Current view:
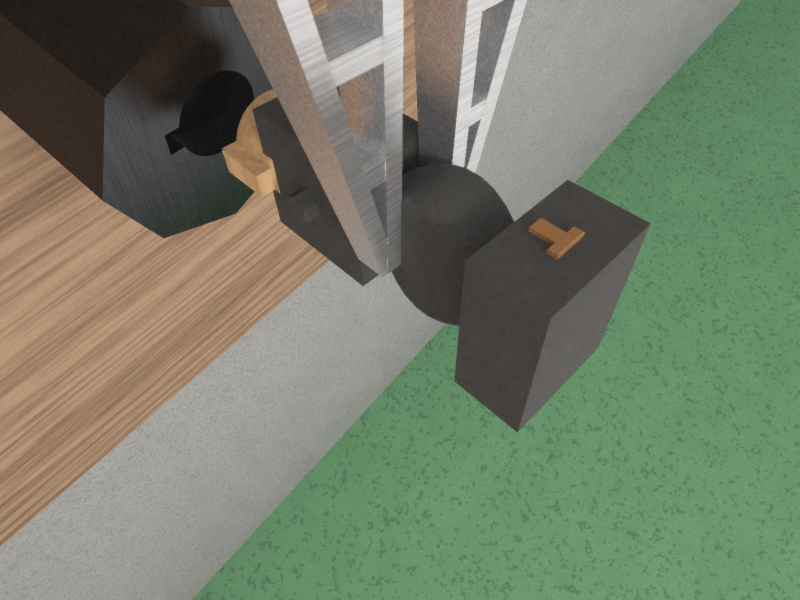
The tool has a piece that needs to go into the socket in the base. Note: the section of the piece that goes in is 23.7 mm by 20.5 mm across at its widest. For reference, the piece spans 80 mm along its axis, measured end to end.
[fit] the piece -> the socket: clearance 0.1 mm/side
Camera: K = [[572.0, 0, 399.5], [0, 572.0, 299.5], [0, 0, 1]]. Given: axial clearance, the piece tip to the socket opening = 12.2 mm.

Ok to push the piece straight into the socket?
Not yet. Tilt the piece's rear end 12° to the far side, pivoting on its tip. Move the piece 4.4 mm toward the bottom of the picture and 3.1 mm to the near side. Then push it straight in.
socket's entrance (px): (218, 115)
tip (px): (274, 132)
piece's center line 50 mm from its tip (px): (439, 242)
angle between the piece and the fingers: 90°
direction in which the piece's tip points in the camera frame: [-0.70, -0.54, 0.47]
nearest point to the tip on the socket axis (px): (256, 143)
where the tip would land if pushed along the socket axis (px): (237, 104)
